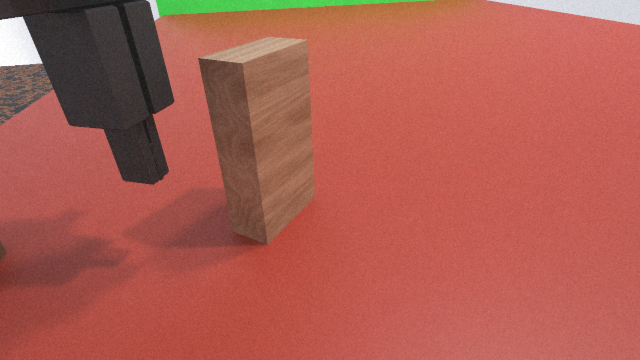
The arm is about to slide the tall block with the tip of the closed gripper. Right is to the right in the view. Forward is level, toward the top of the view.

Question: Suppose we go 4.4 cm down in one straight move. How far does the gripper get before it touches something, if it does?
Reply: All the way
